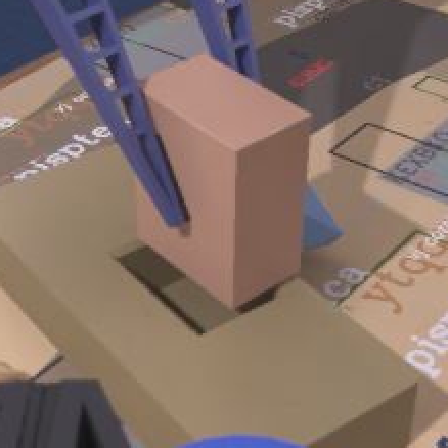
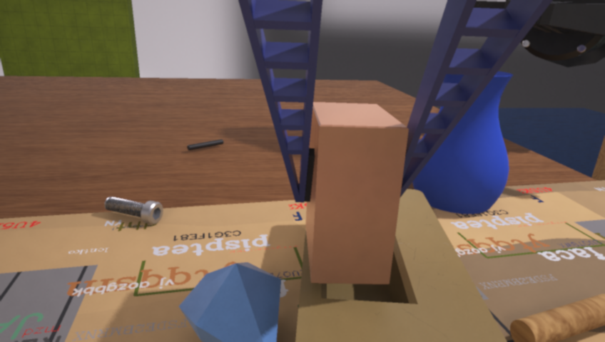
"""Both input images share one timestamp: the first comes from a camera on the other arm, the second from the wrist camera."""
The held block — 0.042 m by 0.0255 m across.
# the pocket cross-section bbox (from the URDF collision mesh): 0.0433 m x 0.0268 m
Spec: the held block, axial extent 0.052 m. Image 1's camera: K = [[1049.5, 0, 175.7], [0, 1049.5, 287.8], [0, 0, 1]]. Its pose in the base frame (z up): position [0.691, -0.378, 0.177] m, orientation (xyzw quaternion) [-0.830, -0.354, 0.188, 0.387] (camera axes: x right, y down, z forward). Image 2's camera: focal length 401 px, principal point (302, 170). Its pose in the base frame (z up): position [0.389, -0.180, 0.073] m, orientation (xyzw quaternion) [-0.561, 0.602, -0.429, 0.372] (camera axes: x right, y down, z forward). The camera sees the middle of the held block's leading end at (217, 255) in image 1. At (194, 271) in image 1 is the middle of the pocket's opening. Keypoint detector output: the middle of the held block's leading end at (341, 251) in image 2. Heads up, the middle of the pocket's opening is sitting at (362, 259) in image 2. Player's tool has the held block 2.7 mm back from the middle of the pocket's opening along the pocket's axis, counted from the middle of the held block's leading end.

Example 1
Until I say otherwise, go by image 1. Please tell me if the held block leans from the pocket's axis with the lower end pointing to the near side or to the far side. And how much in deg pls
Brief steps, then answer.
If it were straight, the held block would be seen about 53° from end-on
It's seen about 51° from end-on
Its rear end leans 53 - 51 = 2° to the near side, so its lower end points to the far side
=> far side, 2°
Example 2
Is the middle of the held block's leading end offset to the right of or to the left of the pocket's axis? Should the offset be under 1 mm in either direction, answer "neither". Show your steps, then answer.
Lower end at (217, 255), pocket at (194, 271)
Gap along the axis ≈ 2.7 mm
Pushed straight in, it lands at (217, 262)
Its miss has a component of 23.3 px right
Scale that way ≈ 3.44 px/mm
Offset = 23.3 / 3.44 = 6.8 mm
=> right
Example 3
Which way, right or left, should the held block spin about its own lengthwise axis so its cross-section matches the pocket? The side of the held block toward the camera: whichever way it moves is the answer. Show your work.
Across its lower end, its midline runs from (184, 272) to (248, 238)
Matched to the pocket, that would run from (182, 271) to (250, 239)
So it's rolled about 5° right
=> left
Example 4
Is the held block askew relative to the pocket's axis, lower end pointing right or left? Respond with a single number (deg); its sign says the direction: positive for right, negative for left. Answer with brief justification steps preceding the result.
Lower end at (217, 255)
50 mm back along its center line: (218, 105)
If it were straight, that would be at (214, 102)
The difference has a component of 4.1 px right
At about 3.85 px/mm, that's 4.1 / 3.85 = 1.1 mm
Its rear end leans asin(1.1 / 50) = 1° that way, so its lower end points left
=> -1
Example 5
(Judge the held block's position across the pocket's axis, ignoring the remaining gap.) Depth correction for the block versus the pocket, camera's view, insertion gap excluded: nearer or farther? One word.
nearer
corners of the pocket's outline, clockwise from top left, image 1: (115, 252), (189, 221), (277, 292), (199, 329)
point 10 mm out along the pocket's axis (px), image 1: (193, 244)
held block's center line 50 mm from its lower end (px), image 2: (352, 119)
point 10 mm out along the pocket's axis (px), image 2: (365, 236)
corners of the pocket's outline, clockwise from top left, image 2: (326, 229), (389, 233), (410, 299), (327, 294)
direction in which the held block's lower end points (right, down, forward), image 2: [-0.04, 0.95, 0.32]
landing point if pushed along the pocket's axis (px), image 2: (341, 257)
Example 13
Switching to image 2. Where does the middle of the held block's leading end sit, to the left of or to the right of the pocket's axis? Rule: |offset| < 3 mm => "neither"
left
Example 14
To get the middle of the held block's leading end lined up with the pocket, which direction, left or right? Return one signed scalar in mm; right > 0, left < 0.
7.9
